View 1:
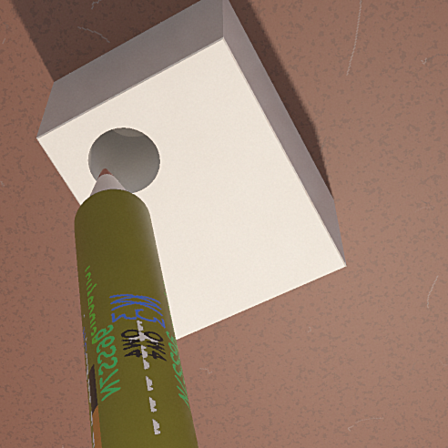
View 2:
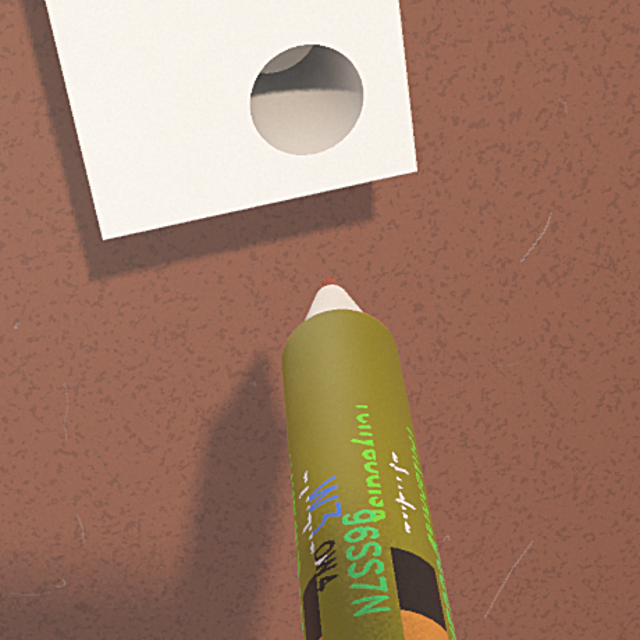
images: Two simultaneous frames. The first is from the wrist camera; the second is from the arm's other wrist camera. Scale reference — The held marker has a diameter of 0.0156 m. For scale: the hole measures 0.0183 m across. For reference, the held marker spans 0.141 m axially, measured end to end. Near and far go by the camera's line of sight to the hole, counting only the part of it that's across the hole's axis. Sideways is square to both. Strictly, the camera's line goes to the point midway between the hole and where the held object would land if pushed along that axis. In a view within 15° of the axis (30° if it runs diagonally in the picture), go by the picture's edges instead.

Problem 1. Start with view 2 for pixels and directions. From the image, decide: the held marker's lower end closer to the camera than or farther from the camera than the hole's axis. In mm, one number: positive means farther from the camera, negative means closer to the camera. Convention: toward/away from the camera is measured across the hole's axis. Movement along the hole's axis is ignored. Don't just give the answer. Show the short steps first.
View 2: leading end at (328, 280), hole at (307, 100)
View 1: leading end at (104, 171), hole at (124, 161)
Let g be the gap along the axis, d the offset away from view 2's camera, and s the offset to the right in view 2
s ≈ -8.2 mm
In view 2 it looks 24.2 mm out along the axis: 0.41 g + 0.91 d + 0.03 s = 24.2
In view 1 it looks 2.9 mm out along the axis: 0.43 g - 0.55 d + 0.72 s = 2.9
Solving: g = 34.8 mm, d = 11.2 mm
Answer: +11.2
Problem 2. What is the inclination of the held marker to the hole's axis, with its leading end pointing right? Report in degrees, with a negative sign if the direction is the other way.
+6
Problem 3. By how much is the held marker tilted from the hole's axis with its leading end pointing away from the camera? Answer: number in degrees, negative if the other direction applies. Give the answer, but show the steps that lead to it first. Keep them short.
Leading end at (328, 280)
50 mm back along its center line: (353, 459)
If it were straight, that would be at (408, 470)
The difference has a component of 30.1 px closer to the camera
At about 6.6 px/mm, that's 30.1 / 6.6 = 4.6 mm
Its rear end leans asin(4.6 / 50) = 5° that way, so its leading end points farther from the camera
Answer: +5
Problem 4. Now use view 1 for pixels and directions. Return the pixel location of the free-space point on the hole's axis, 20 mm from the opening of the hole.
(118, 197)
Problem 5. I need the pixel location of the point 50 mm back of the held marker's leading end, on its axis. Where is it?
(121, 287)
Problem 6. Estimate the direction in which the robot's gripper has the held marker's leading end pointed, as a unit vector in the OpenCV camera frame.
[-0.04, -0.56, 0.83]
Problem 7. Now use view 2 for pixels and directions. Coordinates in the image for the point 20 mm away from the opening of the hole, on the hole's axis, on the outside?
(332, 152)
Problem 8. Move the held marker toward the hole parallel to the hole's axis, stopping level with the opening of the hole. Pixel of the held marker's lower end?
(286, 181)
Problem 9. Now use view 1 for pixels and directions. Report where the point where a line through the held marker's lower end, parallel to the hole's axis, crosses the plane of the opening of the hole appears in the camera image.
(116, 110)
